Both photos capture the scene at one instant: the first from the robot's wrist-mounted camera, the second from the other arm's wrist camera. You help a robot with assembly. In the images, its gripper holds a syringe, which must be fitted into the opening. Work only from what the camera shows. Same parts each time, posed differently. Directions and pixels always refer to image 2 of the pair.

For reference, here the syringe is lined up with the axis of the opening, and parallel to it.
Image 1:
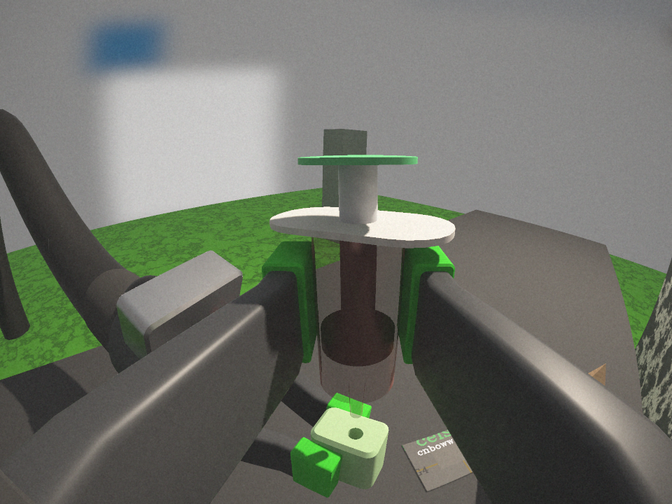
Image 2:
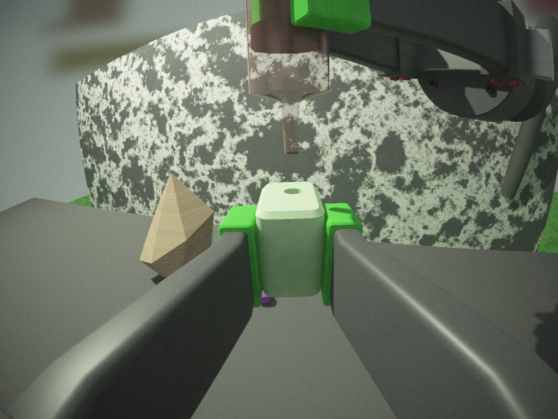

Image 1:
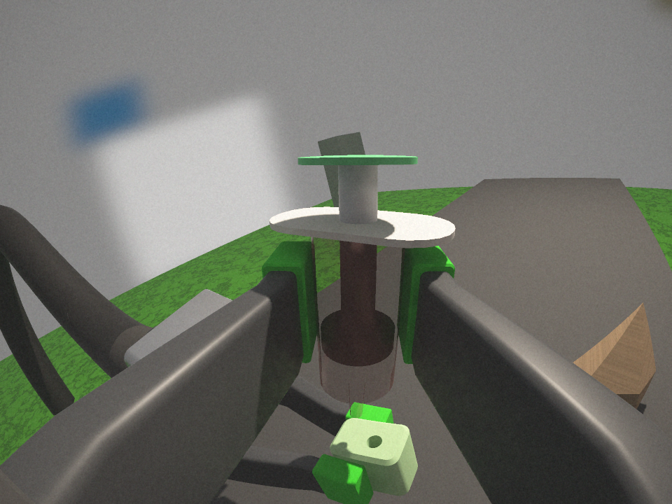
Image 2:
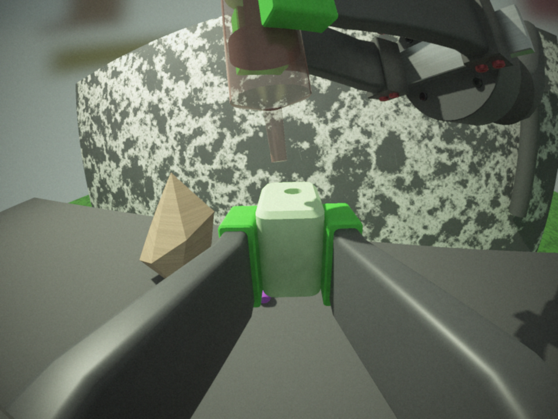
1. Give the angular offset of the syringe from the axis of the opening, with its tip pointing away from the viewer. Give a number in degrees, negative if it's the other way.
-14.5

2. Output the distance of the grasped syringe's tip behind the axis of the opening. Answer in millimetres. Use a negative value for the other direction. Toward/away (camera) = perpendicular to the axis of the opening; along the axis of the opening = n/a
-5.7
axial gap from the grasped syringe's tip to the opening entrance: 10.7 mm

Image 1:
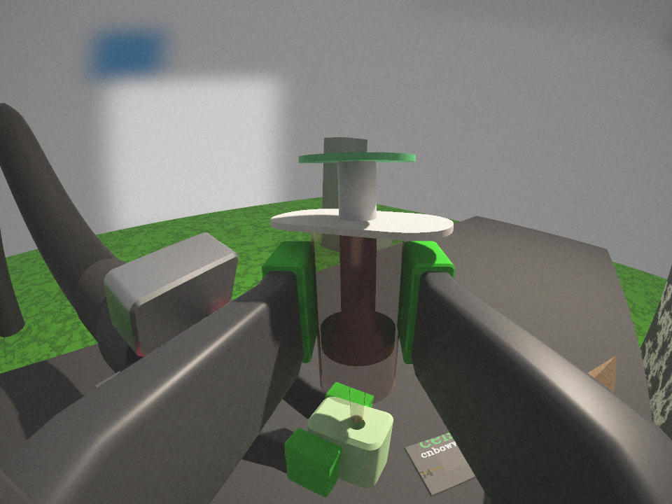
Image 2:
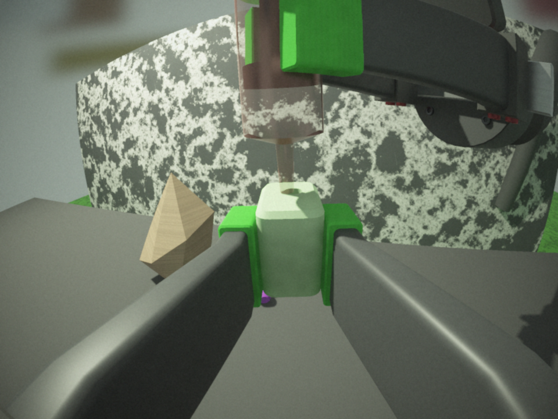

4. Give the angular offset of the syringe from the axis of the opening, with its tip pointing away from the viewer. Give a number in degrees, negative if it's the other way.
0.8

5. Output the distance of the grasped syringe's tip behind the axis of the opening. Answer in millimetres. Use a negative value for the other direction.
-0.8
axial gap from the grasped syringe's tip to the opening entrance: 0.2 mm

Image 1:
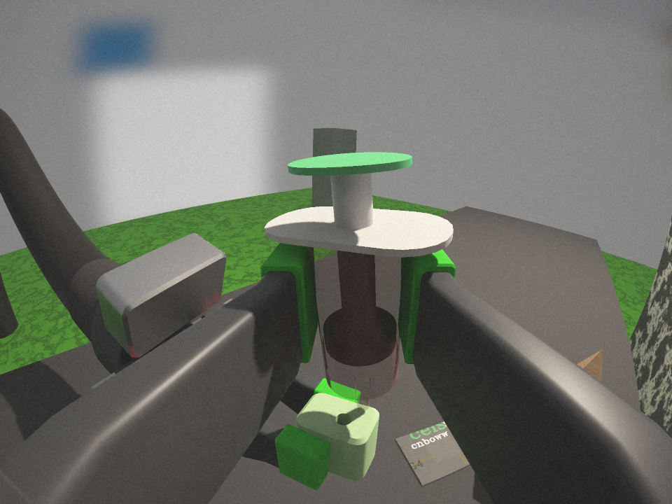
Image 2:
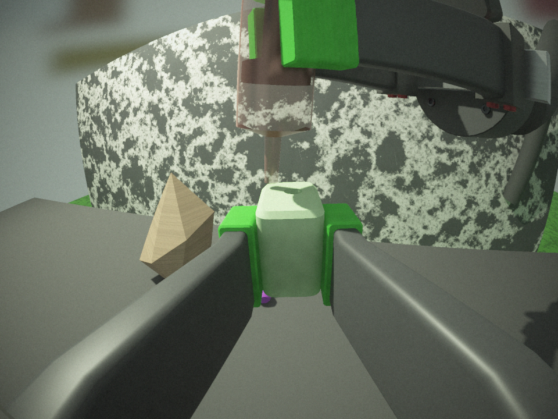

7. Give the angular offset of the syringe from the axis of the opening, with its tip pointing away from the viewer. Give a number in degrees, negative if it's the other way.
1.2

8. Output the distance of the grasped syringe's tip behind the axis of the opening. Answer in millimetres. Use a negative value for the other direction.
4.6
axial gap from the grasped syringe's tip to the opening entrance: 1.7 mm

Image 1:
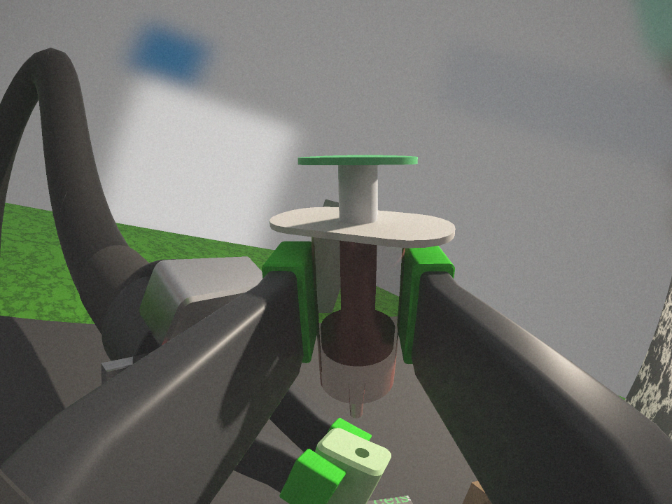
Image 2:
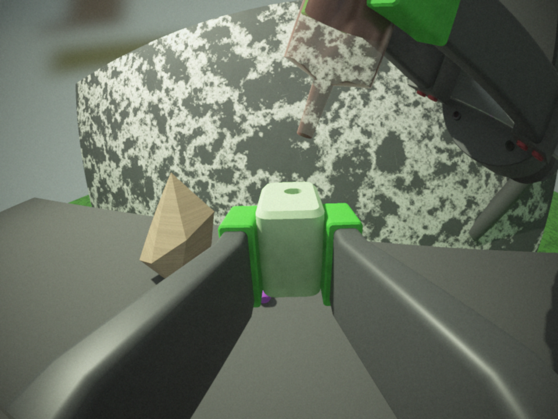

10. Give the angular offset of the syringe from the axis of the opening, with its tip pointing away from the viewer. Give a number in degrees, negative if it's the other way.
7.6

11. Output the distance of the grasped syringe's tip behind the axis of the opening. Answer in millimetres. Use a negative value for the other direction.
-6.7
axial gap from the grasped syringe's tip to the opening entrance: 17.7 mm

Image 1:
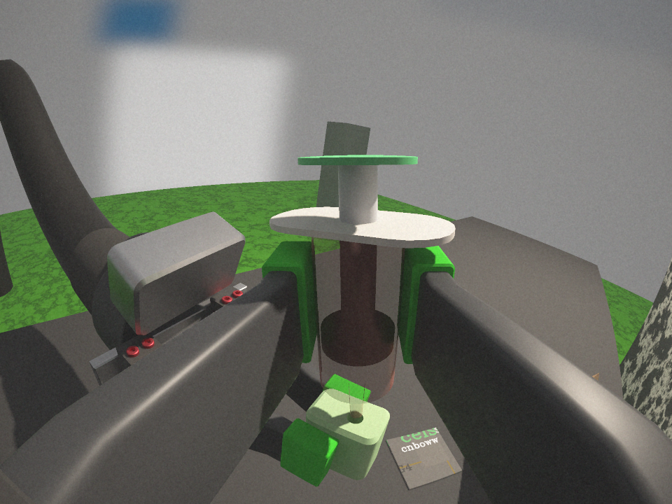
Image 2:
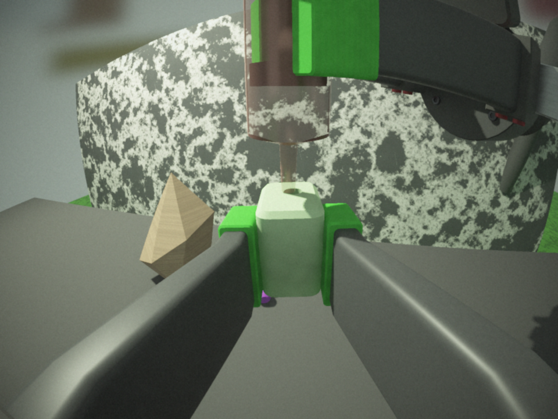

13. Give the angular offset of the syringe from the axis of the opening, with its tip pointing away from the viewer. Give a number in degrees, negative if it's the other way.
6.0

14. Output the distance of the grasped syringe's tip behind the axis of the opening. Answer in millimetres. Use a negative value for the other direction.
-0.4
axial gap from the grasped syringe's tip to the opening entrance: 0.4 mm
